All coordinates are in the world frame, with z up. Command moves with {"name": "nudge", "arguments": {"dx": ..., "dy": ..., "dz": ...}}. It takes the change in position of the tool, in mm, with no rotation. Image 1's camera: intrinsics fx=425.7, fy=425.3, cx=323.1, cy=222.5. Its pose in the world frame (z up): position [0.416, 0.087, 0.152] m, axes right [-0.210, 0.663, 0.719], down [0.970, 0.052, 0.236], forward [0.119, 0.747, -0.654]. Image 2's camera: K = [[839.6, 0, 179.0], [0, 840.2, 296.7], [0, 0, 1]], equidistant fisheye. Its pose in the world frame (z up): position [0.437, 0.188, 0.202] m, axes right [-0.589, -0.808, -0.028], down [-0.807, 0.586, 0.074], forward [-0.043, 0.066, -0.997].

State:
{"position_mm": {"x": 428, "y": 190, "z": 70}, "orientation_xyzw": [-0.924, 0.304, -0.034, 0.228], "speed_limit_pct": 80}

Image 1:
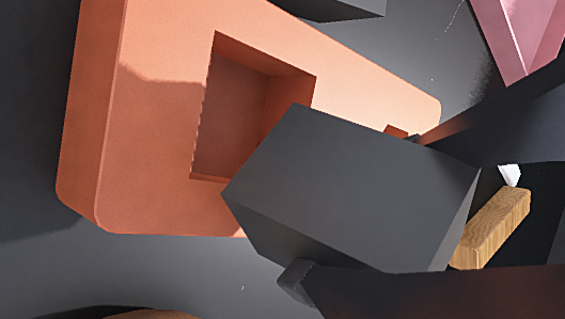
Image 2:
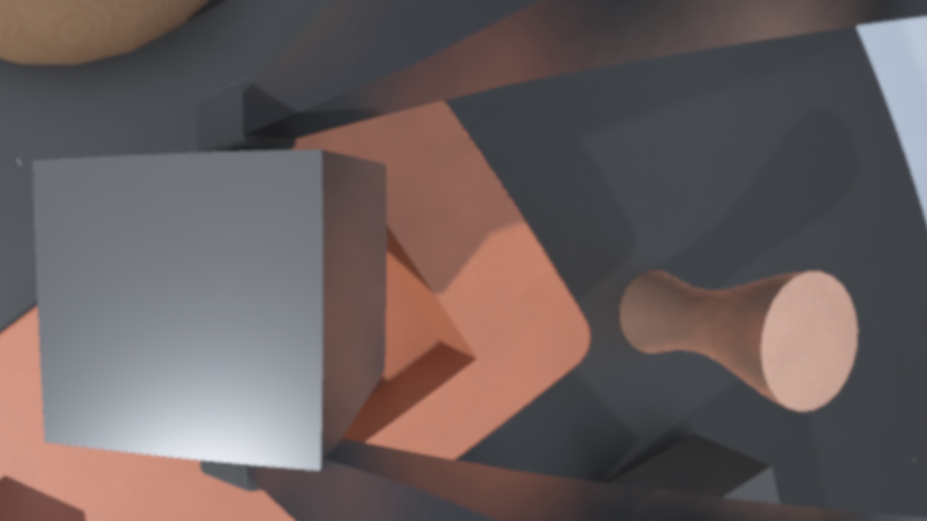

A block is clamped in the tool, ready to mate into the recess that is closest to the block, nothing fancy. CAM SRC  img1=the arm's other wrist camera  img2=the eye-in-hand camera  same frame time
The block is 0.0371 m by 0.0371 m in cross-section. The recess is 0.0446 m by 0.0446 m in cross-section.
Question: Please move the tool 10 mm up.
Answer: {"name": "nudge", "arguments": {"dx": 0, "dy": 0, "dz": 10}}
